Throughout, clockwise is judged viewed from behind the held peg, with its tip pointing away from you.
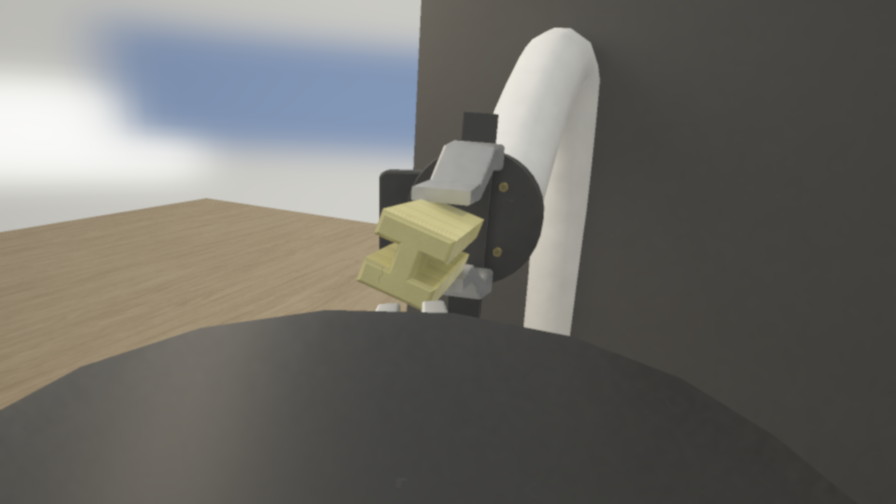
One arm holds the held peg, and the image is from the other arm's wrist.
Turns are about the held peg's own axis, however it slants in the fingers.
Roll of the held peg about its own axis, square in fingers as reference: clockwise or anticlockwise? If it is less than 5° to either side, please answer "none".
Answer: anticlockwise
